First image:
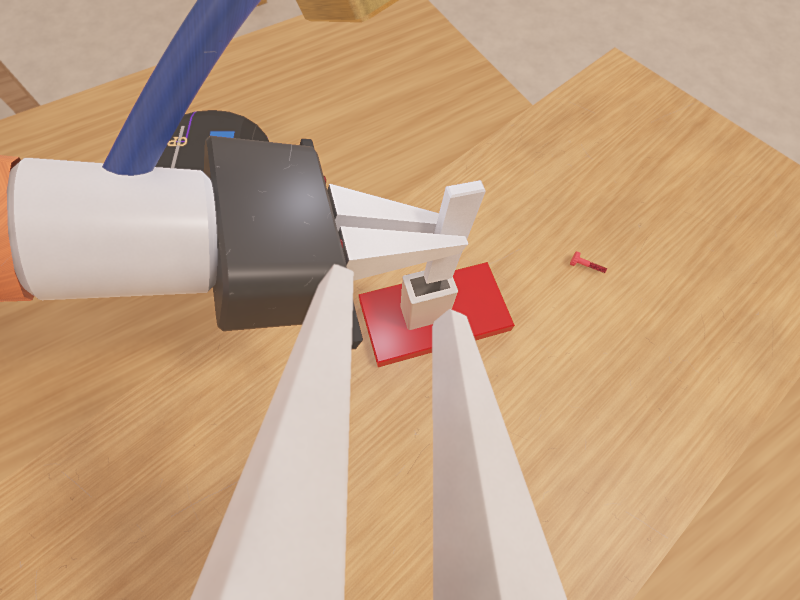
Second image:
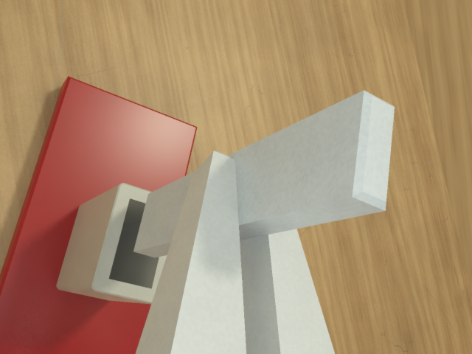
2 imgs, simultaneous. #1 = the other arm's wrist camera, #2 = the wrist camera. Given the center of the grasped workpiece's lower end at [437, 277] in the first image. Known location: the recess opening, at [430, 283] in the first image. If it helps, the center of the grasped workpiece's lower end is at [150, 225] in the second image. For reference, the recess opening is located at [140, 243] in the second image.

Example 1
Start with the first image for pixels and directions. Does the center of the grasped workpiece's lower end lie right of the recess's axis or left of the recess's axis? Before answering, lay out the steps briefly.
Leading end at [437, 277], recess at [430, 283]
Gap along the axis ≈ 6.0 mm
Pushed straight in, it lands at [436, 281]
Its miss has a component of 5.8 px right
Scale that way ≈ 1.56 px/mm
Offset = 5.8 / 1.56 = 3.7 mm
So: Right

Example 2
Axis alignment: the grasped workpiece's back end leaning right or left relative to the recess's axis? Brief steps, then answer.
Leading end at [437, 277]
50 mm back along its center line: [451, 233]
If it were straight, that would be at [447, 233]
The difference has a component of 3.8 px right
At about 1.9 px/mm, that's 3.8 / 1.9 = 2.0 mm
Its back end leans asin(2.0 / 50) = 2° that way, so its leading end points left
So: Right

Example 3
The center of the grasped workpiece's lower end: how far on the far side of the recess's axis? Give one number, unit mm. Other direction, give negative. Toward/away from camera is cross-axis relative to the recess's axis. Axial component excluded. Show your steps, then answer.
The first image: leading end at [437, 277], recess at [430, 283]
The second image: leading end at [150, 225], recess at [140, 243]
Let g be the gap along the axis, d the offset away from the first image's camera, and s the offset to the right in the first image
s ≈ 3.8 mm
In the first image it looks 5.0 mm out along the axis: 0.45 g + 0.89 d - 0.01 s = 5.0
In the second image it looks 3.4 mm out along the axis: 0.34 g - 0.55 d + 0.76 s = 3.4
Solving: g = 5.9 mm, d = 2.7 mm
So: 2.7

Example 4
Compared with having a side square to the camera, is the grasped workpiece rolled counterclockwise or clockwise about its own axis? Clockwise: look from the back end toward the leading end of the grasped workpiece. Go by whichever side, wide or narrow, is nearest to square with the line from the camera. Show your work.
Across its leading end, its midline runs from [426, 279] to [448, 274]
Square to the camera, that would run from [426, 273] to [449, 280]
So it's rolled about 33° counterclockwise
So: Counterclockwise
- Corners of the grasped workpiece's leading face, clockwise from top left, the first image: [425, 276], [447, 271], [449, 277], [427, 282]
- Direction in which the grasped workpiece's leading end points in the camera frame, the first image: [-0.06, 0.41, 0.91]
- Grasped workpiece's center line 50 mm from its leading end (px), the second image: [242, 194]
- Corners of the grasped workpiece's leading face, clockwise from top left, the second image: [149, 198], [163, 203], [151, 253], [136, 249]
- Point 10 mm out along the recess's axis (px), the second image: [153, 240]
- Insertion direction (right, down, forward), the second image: [-0.50, 0.18, 0.85]
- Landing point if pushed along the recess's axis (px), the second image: [142, 227]
